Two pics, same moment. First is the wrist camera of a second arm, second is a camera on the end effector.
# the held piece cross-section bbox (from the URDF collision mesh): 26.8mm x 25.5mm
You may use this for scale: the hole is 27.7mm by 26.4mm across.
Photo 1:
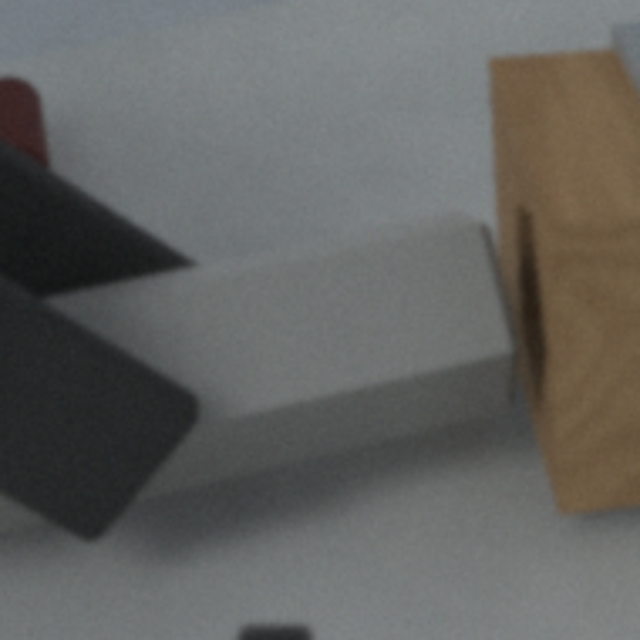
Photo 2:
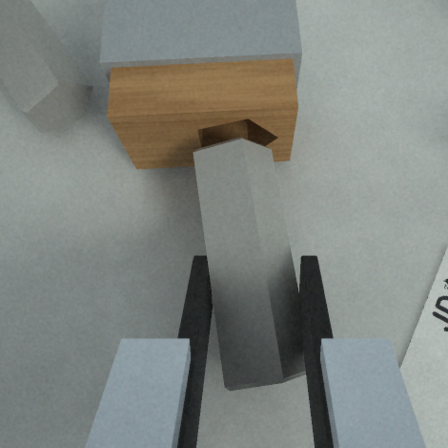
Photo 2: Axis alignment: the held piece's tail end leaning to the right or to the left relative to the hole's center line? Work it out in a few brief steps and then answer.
Tip at (229, 152)
50 mm back along its center line: (254, 307)
If it were straight, that would be at (235, 307)
The difference has a component of 18.4 px to the right
At about 3.39 px/mm, that's 18.4 / 3.39 = 5.4 mm
Its tail end leans asin(5.4 / 50) = 6° that way, so its tip points to the left
Answer: Right
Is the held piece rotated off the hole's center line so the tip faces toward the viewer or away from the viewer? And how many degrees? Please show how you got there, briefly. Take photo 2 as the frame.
If it were straight, the held piece would be seen about 64° from end-on
It's seen about 69° from end-on
Its tail end leans 69 - 64 = 5° away from the viewer, so its tip points toward the viewer
Answer: 5 degrees toward
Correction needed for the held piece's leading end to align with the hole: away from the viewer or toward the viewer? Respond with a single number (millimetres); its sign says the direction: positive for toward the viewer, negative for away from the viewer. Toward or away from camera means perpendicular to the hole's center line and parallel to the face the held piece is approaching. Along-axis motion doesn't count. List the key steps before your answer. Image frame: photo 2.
Photo 2: tip at (229, 152), hole at (235, 139)
Photo 1: tip at (495, 301), hole at (530, 300)
Let g be the gap along the axis, d the offset away from photo 2's camera, and s the offset to the right in photo 2
s ≈ -2.2 mm
In photo 2 it looks 4.1 mm out along the axis: 0.89 g + 0.46 d = 4.1
In photo 1 it looks -0.4 mm across the axis (down is positive): 0.89 d + 0.46 s = -0.4
Solving: g = 4.3 mm, d = 0.7 mm
Answer: 0.7
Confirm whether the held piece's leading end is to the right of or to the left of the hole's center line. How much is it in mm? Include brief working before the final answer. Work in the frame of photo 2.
Tip at (229, 152), hole at (235, 139)
Gap along the axis ≈ 4.2 mm
Pushed straight in, it lands at (228, 141)
Its miss has a component of 6.6 px to the left
Scale that way ≈ 2.97 px/mm
Offset = 6.6 / 2.97 = 2.2 mm
Answer: 2.2 mm left
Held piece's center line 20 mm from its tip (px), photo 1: (339, 336)
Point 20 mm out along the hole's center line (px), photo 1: (370, 316)
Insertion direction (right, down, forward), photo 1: [0.97, -0.09, 0.21]
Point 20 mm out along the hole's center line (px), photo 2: (238, 195)
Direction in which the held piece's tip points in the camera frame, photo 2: [-0.17, -0.93, 0.33]
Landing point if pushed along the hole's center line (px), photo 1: (528, 297)
